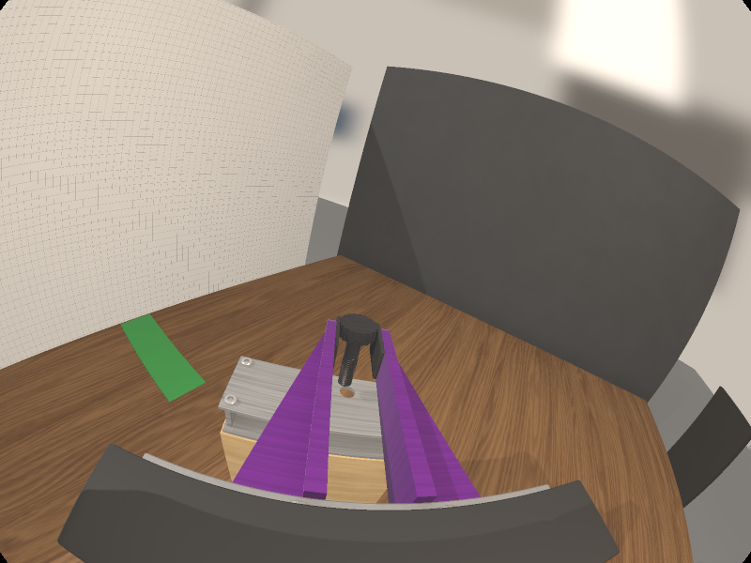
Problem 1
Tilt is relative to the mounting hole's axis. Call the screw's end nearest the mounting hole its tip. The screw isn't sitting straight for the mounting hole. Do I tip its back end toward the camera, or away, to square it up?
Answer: Toward
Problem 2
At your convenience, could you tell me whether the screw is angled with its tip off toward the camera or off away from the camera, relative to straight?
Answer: Toward
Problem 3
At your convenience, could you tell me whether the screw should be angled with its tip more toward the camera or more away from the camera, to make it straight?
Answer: Away
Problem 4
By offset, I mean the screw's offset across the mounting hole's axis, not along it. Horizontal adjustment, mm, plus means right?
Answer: 3.1 mm
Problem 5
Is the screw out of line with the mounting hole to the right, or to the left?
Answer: left
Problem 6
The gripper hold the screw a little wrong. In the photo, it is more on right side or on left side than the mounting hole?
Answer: Left side
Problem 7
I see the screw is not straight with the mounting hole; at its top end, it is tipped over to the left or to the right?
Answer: It is tipped to the left.
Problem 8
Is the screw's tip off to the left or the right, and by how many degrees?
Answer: The right, 2°
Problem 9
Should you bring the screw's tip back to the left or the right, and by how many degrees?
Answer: The left, 2°
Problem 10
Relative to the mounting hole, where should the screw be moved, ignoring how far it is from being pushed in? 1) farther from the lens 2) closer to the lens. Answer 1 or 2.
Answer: 1
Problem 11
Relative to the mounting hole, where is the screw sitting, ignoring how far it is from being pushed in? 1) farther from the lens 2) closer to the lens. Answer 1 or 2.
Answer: 2
